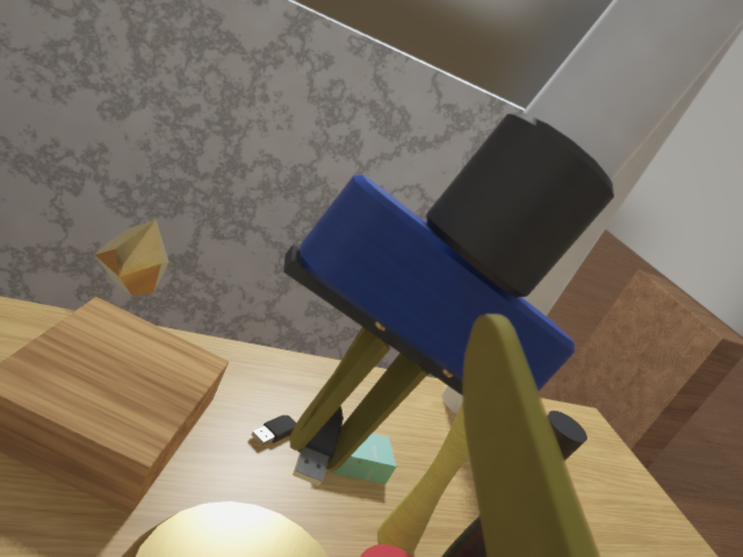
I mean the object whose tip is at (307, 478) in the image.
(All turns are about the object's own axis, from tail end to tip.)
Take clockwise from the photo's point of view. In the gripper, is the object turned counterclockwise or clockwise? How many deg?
15° counterclockwise
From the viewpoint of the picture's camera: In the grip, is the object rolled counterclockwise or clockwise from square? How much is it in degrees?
15° counterclockwise
